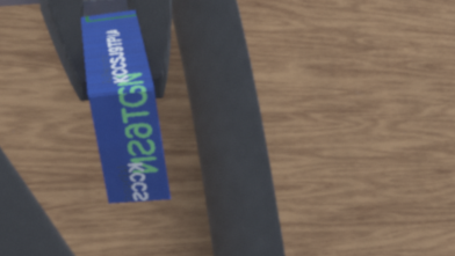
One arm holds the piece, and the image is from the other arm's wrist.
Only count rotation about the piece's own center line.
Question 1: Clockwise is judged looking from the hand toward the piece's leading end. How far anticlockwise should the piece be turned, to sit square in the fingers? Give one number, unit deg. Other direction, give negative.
5
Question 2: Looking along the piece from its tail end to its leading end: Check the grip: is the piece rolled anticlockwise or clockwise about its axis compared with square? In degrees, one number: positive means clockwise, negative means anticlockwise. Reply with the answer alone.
5
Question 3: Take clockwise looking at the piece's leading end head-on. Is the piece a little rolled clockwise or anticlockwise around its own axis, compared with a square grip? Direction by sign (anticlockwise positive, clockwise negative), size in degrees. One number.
5
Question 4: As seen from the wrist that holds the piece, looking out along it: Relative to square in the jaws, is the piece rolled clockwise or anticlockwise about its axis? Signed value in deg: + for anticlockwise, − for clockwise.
-5
